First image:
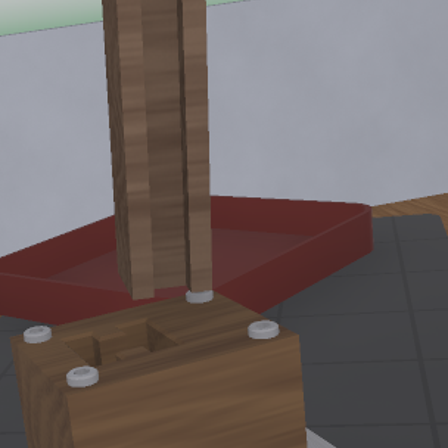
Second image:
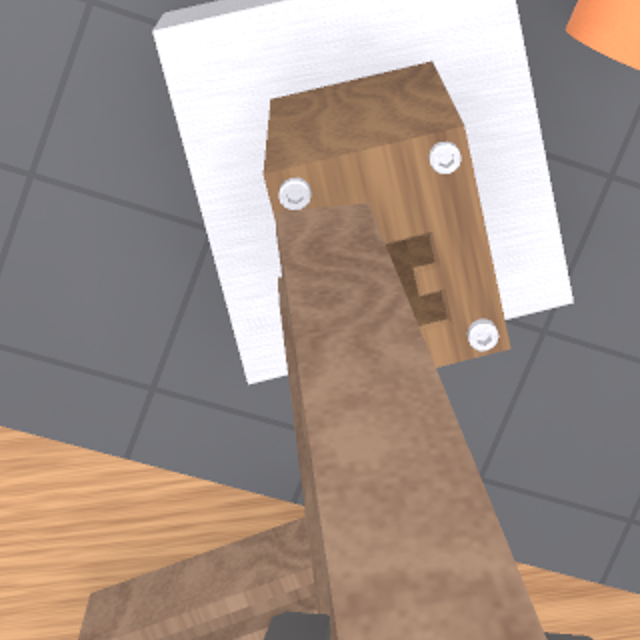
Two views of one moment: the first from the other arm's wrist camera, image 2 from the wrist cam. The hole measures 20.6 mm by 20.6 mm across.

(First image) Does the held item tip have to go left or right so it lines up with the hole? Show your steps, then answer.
Tip at (163, 281), hole at (120, 341)
Gap along the axis ≈ 7.7 mm
Pushed straight in, it lands at (167, 311)
Its miss has a component of 49.7 px right
Scale that way ≈ 4.29 px/mm
Offset = 49.7 / 4.29 = 11.6 mm
Answer: left

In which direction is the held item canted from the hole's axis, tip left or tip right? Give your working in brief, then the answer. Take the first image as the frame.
Tip at (163, 281)
50 mm back along its center line: (154, 69)
If it were straight, that would be at (139, 68)
The difference has a component of 15.0 px right
At about 4.52 px/mm, that's 15.0 / 4.52 = 3.3 mm
Its back end leans asin(3.3 / 50) = 4° that way, so its tip points left
Answer: left

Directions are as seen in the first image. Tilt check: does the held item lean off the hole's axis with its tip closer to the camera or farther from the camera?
farther

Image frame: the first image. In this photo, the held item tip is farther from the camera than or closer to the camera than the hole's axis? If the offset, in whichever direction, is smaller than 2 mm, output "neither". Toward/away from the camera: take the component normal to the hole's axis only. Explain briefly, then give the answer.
The first image: tip at (163, 281), hole at (120, 341)
The second image: tip at (323, 251), hole at (392, 290)
Let g be the gap along the axis, d the offset away from the first image's camera, and s the offset to the right in the first image
s ≈ 11.6 mm
In the first image it looks 12.8 mm out along the axis: 0.94 g + 0.34 d - 0.01 s = 12.8
In the second image it looks -12.2 mm across the axis (right is positive): -0.95 d + 0.31 s = -12.2
Solving: g = 7.7 mm, d = 16.6 mm
Answer: farther

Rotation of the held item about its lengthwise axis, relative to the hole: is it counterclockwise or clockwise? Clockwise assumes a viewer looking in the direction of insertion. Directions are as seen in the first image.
clockwise
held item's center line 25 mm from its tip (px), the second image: (340, 317)
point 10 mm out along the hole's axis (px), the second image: (397, 317)
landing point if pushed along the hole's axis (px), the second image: (322, 233)

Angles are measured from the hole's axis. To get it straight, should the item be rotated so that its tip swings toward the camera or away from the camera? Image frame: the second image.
Toward the camera

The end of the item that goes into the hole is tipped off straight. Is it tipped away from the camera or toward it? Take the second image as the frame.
away
